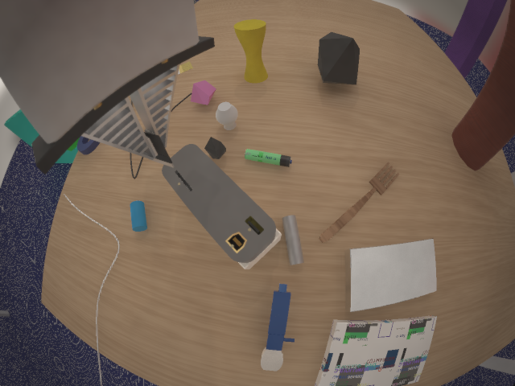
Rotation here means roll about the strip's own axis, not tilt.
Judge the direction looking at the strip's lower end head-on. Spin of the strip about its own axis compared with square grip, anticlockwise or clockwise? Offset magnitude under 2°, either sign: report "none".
clockwise
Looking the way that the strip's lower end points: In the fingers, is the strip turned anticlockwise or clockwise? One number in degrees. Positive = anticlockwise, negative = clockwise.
13
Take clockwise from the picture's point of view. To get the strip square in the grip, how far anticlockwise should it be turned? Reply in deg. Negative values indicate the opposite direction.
-13
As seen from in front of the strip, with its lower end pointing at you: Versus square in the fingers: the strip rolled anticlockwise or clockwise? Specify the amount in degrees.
clockwise, 13°
